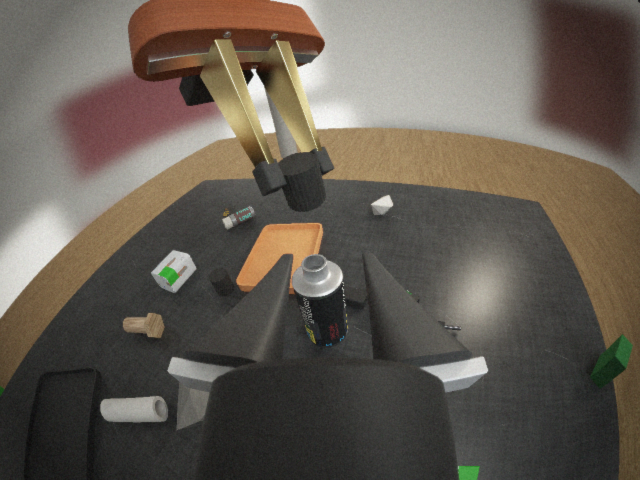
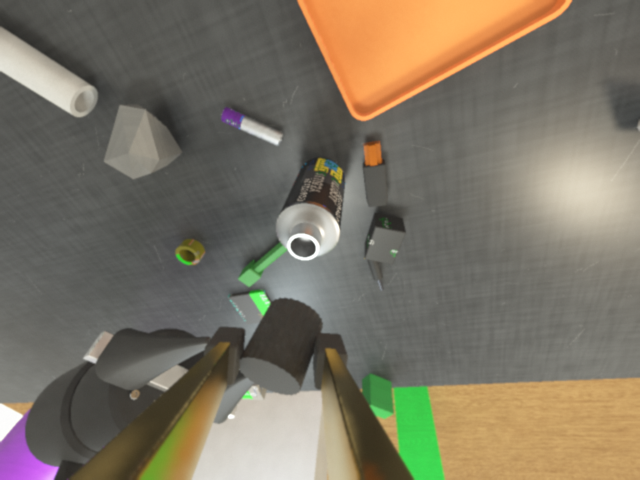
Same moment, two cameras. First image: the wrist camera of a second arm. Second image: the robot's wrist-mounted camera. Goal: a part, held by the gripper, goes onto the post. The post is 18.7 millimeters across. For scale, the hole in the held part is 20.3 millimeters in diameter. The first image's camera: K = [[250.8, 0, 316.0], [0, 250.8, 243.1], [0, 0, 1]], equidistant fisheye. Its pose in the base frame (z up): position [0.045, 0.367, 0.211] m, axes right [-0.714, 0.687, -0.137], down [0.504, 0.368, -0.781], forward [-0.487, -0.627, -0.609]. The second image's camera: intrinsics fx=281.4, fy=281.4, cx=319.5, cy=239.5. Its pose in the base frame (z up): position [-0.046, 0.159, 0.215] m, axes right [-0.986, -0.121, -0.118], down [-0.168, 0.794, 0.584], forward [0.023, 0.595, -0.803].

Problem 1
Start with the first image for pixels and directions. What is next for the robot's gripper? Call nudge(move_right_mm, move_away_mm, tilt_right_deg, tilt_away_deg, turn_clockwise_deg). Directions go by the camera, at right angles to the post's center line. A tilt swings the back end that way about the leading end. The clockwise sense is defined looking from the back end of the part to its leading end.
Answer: nudge(-3.2, -4.0, 5, 10, 0)
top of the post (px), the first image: [313, 262]
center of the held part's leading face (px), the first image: [306, 198]
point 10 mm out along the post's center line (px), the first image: [311, 251]
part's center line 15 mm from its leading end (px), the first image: [301, 179]
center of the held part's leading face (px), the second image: [295, 317]
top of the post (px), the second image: [303, 247]
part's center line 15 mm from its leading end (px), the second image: [281, 348]
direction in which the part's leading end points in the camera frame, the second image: [0.31, -0.61, 0.73]
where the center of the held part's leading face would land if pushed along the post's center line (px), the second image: [311, 247]
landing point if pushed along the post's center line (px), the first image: [317, 257]
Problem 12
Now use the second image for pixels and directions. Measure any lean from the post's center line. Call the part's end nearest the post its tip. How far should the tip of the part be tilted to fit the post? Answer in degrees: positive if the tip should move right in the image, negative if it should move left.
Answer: -10°
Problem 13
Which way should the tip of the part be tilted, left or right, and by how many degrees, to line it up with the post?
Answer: Left, 10 degrees
